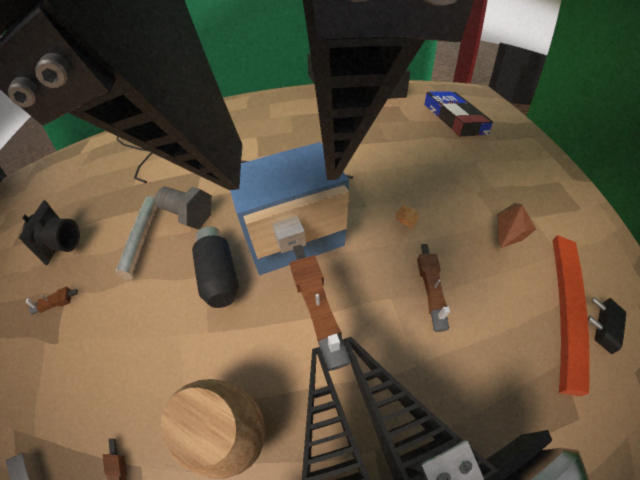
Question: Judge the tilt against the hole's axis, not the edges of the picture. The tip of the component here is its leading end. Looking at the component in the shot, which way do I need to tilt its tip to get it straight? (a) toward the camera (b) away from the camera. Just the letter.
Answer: a
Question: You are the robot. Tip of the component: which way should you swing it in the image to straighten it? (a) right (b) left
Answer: b
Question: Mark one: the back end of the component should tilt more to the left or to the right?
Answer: right
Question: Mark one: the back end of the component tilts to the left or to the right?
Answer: left
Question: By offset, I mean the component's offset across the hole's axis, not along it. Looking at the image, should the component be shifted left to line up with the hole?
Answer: Yes
